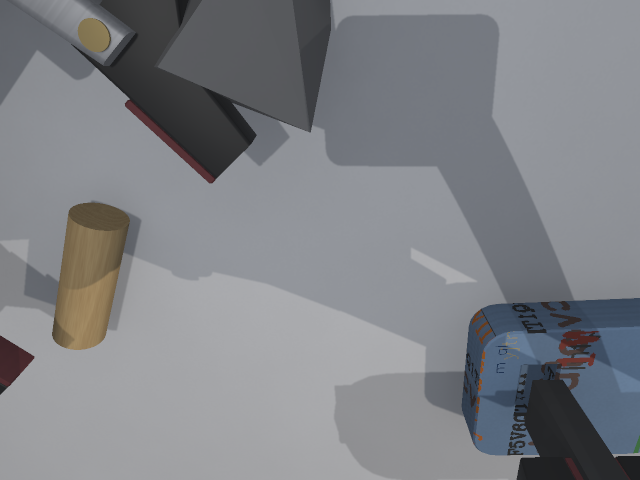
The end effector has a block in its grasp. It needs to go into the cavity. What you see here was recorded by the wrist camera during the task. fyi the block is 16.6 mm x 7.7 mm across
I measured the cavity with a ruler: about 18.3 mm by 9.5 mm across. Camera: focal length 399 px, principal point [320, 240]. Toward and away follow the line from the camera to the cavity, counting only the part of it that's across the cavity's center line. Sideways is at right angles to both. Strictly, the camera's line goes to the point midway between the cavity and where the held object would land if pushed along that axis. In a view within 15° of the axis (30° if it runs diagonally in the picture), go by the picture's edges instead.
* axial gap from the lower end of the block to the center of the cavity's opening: 3 mm
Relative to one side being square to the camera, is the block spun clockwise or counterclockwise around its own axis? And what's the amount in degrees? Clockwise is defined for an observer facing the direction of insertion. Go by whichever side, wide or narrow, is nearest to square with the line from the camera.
28° clockwise
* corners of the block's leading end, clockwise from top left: [533, 380], [557, 379], [548, 419], [526, 419]
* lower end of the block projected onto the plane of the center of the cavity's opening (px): [536, 391]
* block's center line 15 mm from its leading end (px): [568, 448]
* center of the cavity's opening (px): [536, 391]
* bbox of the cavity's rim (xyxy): [515, 365, 558, 414]
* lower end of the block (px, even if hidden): [541, 400]
